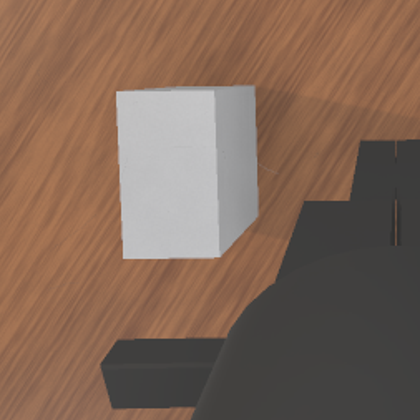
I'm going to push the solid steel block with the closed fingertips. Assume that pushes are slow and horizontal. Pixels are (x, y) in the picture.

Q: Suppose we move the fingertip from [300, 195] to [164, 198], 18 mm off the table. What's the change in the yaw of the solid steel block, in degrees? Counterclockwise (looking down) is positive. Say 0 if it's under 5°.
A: -51
